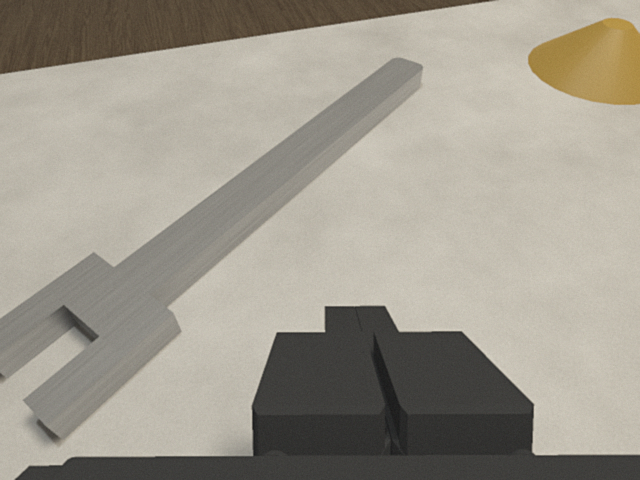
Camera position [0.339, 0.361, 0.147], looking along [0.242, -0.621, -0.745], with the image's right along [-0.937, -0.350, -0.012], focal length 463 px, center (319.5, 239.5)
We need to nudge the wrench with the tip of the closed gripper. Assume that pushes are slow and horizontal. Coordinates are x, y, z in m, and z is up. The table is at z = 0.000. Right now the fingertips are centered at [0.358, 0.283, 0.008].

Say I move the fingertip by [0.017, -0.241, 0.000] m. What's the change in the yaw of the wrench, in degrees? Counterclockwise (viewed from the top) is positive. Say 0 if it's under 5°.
0

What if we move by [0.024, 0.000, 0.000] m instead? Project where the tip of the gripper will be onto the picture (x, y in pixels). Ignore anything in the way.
[290, 317]

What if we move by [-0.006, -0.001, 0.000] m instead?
[372, 341]

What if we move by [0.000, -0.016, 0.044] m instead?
[378, 212]
